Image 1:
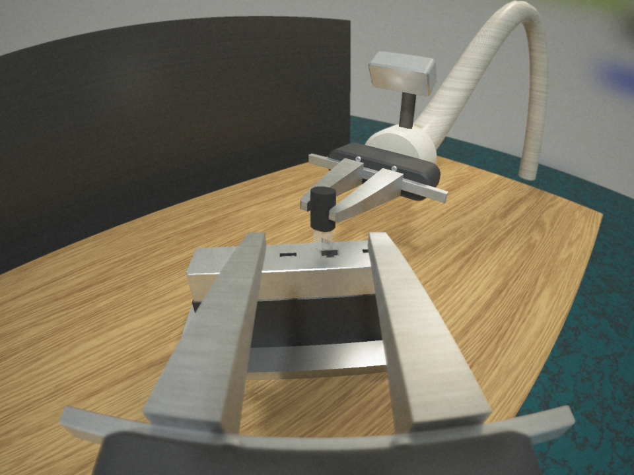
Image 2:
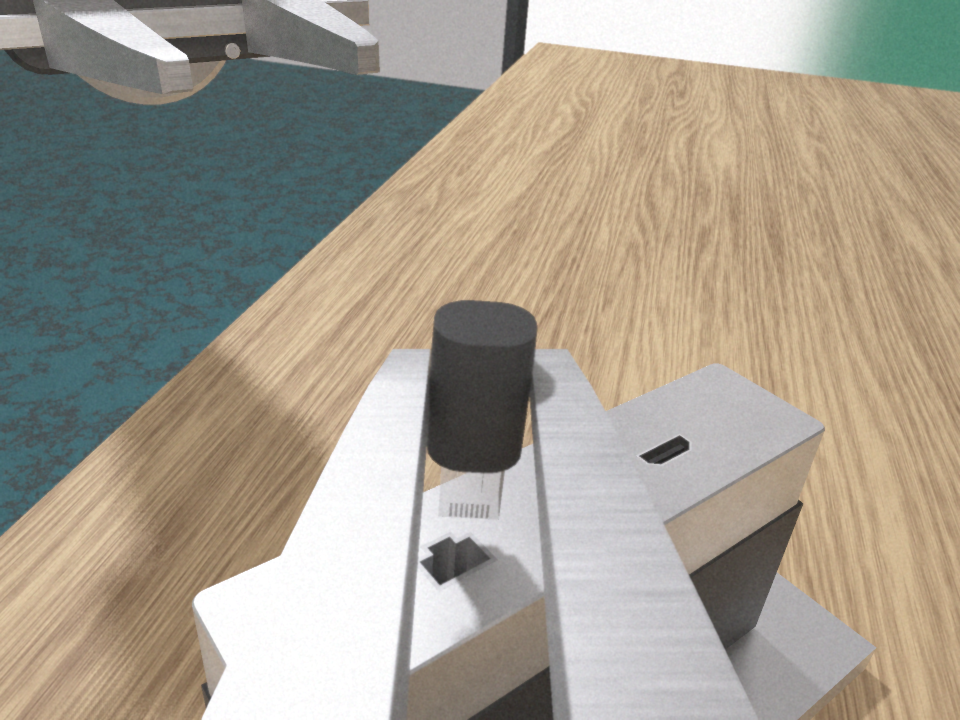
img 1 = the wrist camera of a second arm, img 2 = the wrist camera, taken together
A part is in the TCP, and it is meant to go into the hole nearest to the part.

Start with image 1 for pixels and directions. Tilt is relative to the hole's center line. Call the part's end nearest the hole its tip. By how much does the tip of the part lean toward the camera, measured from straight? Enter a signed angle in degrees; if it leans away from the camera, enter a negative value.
2°
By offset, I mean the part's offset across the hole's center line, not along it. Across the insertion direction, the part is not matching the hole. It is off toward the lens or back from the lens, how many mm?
Toward the lens, 4 mm.
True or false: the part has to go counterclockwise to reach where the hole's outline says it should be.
True.
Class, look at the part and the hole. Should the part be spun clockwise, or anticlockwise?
anticlockwise
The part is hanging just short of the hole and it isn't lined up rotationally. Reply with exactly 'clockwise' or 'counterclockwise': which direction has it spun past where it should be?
clockwise
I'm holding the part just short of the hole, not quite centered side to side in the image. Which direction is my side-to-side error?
Leftward.
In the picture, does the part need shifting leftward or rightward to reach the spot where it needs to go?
It needs shifting rightward.
